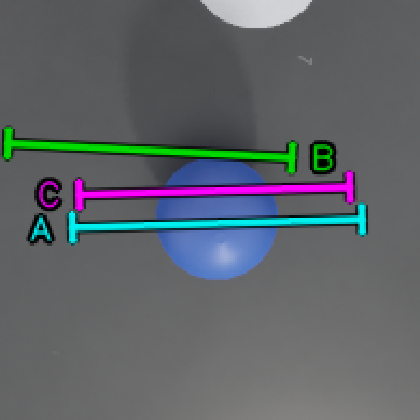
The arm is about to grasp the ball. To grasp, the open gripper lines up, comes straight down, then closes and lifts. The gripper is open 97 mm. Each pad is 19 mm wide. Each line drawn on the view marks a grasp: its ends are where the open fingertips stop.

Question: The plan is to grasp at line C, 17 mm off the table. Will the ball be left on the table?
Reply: No
